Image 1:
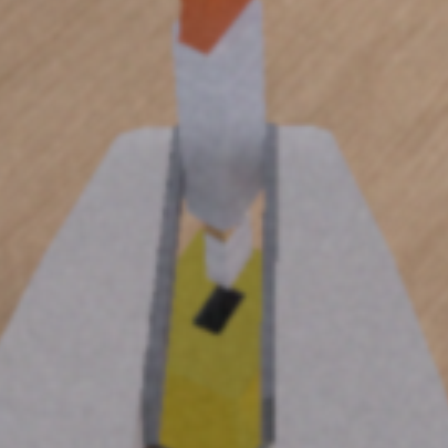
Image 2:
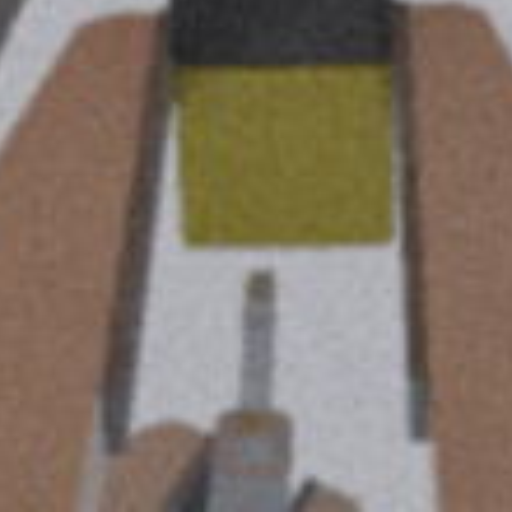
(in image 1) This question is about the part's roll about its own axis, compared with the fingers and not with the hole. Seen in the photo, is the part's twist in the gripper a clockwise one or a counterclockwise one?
It's a clockwise twist.

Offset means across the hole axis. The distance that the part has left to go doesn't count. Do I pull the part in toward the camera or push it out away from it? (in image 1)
Push it out away from the camera, 2 mm.

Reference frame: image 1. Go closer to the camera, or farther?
Farther.

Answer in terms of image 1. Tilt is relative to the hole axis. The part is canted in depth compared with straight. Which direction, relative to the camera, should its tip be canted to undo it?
Toward the camera

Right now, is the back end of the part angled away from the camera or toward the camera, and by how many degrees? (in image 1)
Toward the camera, 6 degrees

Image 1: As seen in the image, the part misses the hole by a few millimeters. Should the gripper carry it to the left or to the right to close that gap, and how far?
To the left, 1 mm
